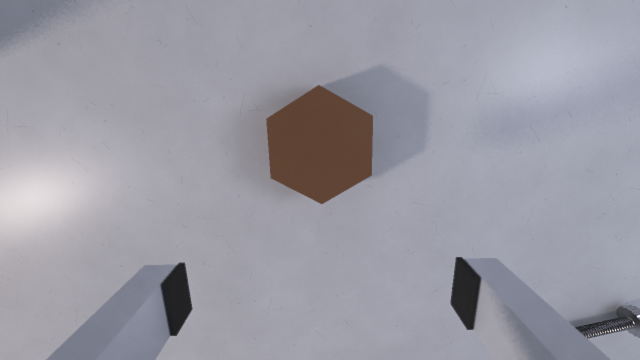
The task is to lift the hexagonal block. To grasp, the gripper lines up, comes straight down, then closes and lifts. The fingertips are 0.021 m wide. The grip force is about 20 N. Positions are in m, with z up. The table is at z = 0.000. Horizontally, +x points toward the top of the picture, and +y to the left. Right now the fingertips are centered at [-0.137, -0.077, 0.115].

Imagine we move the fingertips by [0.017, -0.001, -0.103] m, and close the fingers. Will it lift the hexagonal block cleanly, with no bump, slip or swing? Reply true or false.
true
